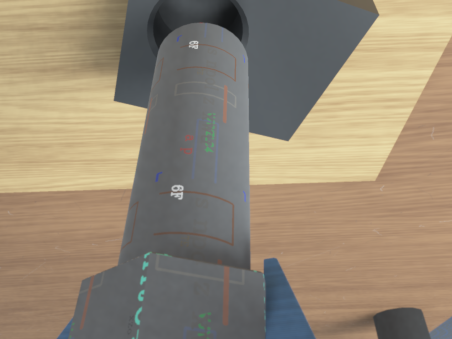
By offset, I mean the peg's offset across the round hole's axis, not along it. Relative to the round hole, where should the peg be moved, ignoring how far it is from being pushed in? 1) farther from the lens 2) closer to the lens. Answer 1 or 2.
2
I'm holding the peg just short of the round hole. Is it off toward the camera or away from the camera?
It's off away from the camera.
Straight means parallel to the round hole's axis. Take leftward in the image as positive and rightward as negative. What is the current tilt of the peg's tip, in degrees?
-3°
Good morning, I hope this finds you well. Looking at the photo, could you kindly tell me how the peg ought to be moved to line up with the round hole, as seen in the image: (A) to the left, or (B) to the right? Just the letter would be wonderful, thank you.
A
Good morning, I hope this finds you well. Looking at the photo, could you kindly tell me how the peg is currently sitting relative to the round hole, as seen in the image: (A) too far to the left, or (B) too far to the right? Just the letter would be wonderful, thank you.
B
